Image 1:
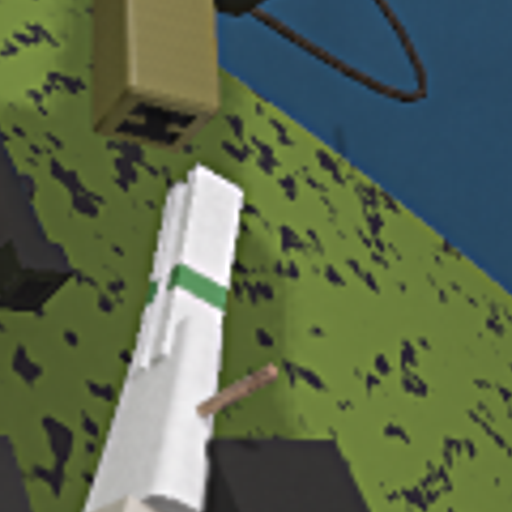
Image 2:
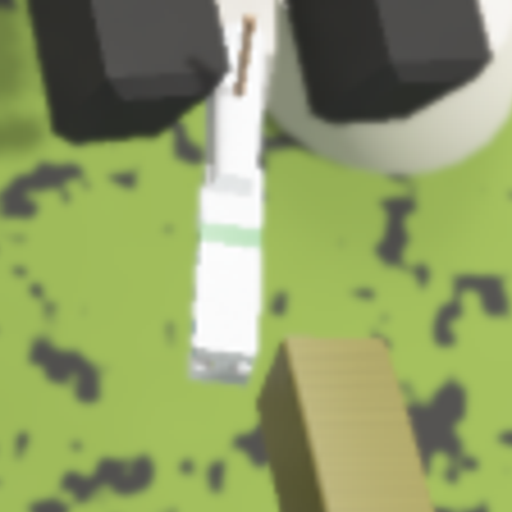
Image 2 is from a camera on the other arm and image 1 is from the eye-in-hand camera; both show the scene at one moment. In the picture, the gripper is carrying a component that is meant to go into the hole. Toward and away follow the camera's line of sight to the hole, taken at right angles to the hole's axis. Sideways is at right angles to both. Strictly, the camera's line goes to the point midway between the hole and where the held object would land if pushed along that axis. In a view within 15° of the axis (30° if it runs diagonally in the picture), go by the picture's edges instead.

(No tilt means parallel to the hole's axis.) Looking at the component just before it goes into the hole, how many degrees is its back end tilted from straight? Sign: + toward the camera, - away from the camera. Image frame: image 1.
+10°
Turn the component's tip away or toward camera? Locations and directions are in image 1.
toward
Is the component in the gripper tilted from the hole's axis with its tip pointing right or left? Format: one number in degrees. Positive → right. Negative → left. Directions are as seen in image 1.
9
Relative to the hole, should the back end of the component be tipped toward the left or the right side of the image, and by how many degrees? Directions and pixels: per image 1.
Toward the right side, 9 degrees
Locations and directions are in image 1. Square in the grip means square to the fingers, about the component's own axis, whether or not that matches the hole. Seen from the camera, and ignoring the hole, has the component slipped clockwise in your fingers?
Yes
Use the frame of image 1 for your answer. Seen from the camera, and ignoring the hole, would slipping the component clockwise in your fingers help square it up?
No
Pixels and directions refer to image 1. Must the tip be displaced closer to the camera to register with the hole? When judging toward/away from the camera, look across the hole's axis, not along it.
yes
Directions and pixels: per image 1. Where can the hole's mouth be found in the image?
(155, 124)
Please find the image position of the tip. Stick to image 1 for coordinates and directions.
(205, 188)
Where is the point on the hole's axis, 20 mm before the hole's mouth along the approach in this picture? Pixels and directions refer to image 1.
(153, 358)
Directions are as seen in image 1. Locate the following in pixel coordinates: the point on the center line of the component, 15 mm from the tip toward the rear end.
(177, 341)
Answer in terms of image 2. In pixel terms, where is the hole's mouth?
(318, 369)
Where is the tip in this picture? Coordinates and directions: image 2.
(221, 366)
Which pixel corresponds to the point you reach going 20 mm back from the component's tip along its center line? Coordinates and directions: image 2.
(231, 168)
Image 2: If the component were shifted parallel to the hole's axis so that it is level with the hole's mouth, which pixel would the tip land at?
(228, 396)
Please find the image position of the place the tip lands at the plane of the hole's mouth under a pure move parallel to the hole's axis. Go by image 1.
(205, 158)
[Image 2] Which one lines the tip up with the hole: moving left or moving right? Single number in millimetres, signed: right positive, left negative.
7.1
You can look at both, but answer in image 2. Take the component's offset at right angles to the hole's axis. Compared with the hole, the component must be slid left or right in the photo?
Right
